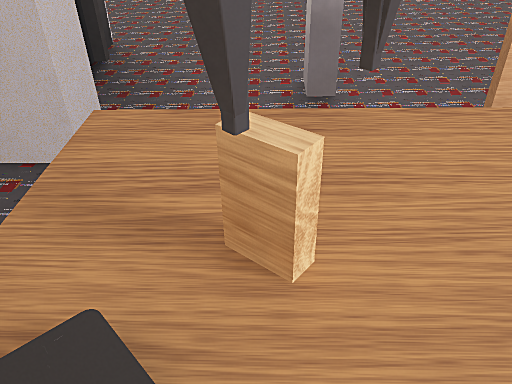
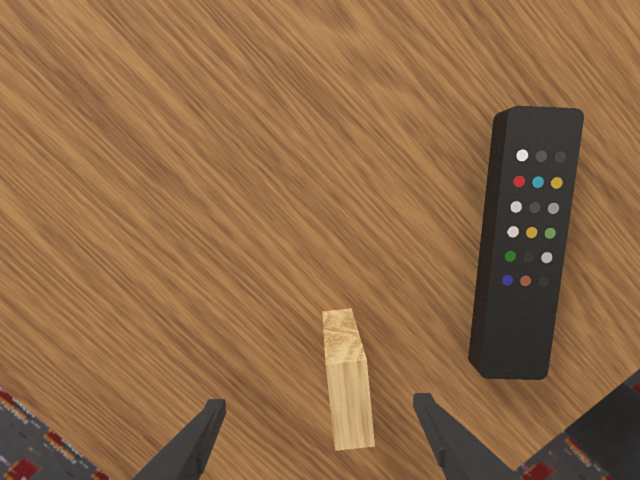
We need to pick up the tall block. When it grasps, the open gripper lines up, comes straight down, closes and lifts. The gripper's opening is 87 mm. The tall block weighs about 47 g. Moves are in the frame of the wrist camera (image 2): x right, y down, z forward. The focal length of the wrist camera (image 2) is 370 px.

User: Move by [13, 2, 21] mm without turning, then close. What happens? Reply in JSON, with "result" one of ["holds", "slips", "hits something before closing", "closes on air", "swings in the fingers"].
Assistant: {"result": "holds"}
